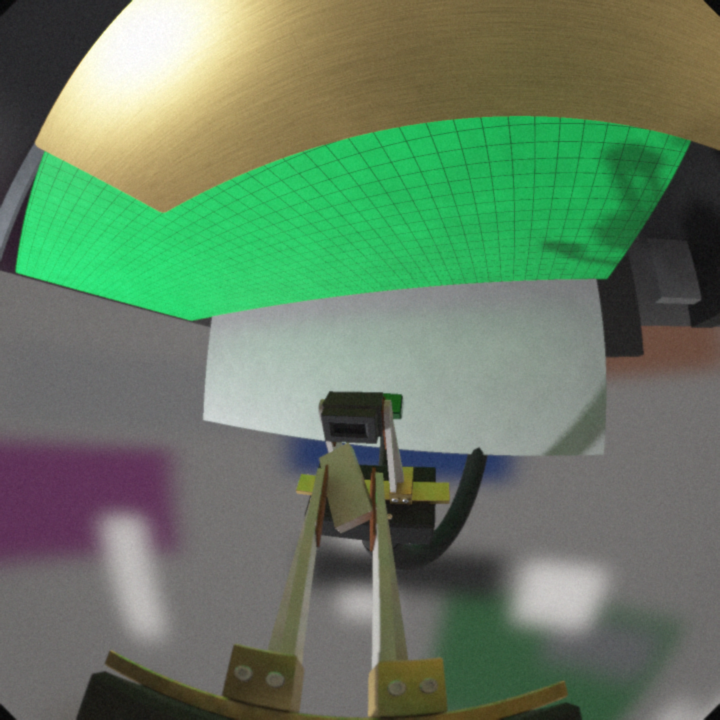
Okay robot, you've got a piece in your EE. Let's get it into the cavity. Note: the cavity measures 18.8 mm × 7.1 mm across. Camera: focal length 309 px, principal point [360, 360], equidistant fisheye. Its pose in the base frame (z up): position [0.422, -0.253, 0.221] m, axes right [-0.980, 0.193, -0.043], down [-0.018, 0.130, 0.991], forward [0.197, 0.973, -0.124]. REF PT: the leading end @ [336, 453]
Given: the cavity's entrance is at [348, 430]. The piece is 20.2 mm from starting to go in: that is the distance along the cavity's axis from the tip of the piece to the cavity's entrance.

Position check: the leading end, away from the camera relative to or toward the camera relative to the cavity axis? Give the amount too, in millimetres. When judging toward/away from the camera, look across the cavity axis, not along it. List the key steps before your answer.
Leading end at [336, 453], cavity at [348, 430]
Gap along the axis ≈ 20.2 mm
Pushed straight in, it lands at [345, 430]
Its miss has a component of 1.2 px away from the camera
Scale that way ≈ 1.42 px/mm
Offset = 1.2 / 1.42 = 0.8 mm
Answer: 0.8 mm away
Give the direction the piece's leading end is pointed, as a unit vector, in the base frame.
[0.42, 0.76, -0.51]
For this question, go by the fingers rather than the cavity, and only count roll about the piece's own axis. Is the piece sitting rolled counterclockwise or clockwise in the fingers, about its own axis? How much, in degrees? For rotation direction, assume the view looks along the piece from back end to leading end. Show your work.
Across its leading end, its midline runs from [321, 460] to [350, 445]
Square in the fingers, that would run from [319, 454] to [352, 451]
So it's rolled about 31° counterclockwise
Answer: 31 deg counterclockwise
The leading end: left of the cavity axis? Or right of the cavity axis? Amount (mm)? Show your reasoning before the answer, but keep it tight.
Leading end at [336, 453], cavity at [348, 430]
Gap along the axis ≈ 20.2 mm
Pushed straight in, it lands at [345, 430]
Its miss has a component of 3.2 px left
Scale that way ≈ 1.82 px/mm
Offset = 3.2 / 1.82 = 1.8 mm
Answer: 1.8 mm left
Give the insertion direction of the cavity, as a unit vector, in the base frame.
[0.00, 0.87, -0.50]
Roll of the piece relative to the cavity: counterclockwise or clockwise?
Counterclockwise
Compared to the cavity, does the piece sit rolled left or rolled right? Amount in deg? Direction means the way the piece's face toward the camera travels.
22 deg left
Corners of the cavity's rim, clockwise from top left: [331, 424], [364, 425], [365, 436], [332, 434]
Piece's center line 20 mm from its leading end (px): [344, 481]
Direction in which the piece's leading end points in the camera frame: [-0.24, -0.41, 0.88]
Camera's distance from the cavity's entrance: 17.1 cm
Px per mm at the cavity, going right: 1.8
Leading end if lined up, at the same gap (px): [339, 453]
